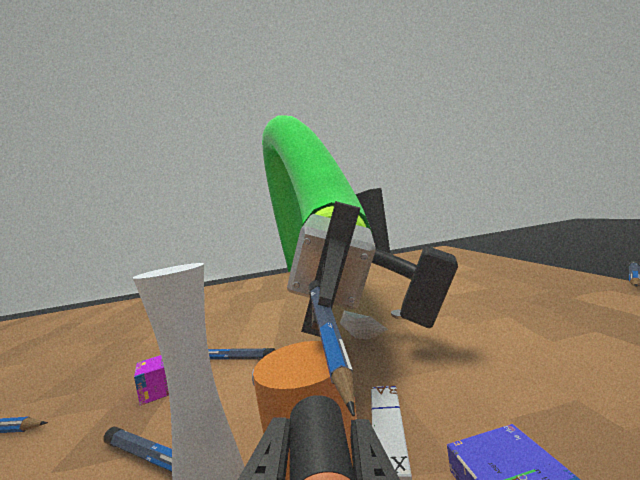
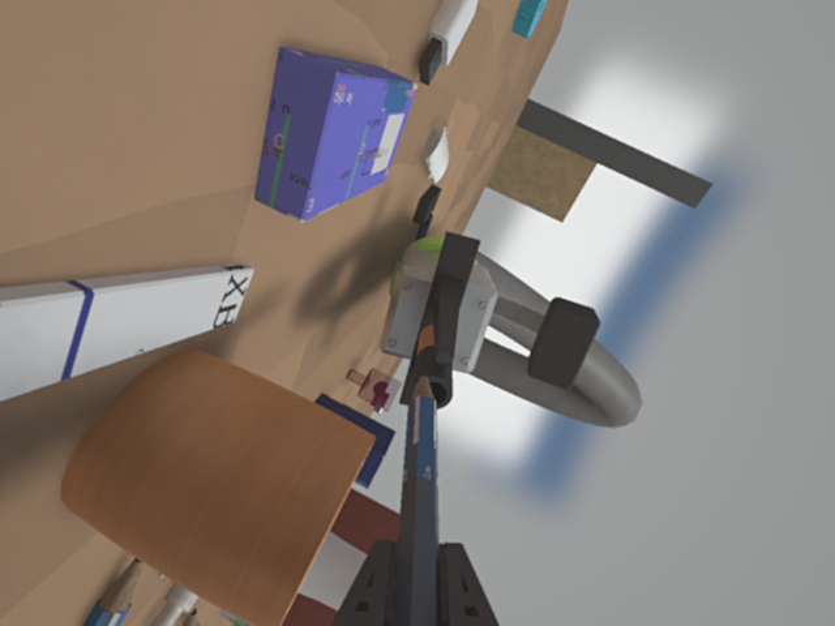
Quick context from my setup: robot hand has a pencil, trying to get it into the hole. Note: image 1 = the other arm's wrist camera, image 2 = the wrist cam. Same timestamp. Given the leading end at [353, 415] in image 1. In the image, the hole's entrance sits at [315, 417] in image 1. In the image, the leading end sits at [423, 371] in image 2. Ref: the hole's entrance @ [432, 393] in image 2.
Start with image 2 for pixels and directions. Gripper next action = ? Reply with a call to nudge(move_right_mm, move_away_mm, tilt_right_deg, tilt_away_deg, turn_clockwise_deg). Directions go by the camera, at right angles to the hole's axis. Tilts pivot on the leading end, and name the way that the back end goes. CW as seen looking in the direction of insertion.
nudge(3.9, 14.0, -2, -4, 0)
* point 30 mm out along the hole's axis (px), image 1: [309, 355]
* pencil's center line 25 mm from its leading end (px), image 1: [338, 363]
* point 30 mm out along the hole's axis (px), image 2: [429, 452]
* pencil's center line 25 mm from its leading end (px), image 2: [422, 423]
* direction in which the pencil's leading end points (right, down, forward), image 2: [0.02, -0.47, 0.88]
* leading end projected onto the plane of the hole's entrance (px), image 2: [424, 361]
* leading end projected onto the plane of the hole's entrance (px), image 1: [357, 431]

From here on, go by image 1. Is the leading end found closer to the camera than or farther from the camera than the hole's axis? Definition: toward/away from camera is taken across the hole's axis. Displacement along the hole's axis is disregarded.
farther

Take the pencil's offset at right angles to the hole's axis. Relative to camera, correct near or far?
Near
